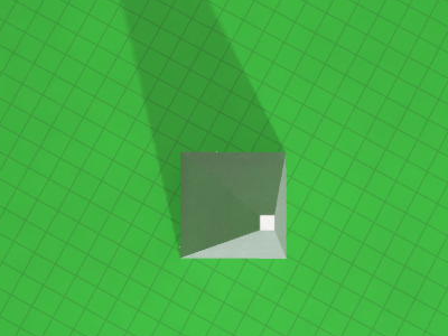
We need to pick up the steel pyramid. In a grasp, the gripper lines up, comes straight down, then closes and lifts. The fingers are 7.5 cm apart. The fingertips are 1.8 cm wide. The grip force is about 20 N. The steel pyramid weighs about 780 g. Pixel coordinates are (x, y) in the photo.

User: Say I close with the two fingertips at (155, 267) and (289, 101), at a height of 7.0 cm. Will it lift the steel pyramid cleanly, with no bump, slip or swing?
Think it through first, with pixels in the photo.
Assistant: Way in: clear.
The fingers overlap it by 1.7 cm from their tips.
They meet a corner or a slope.
That's too steep for friction to hold.
Answer: No.
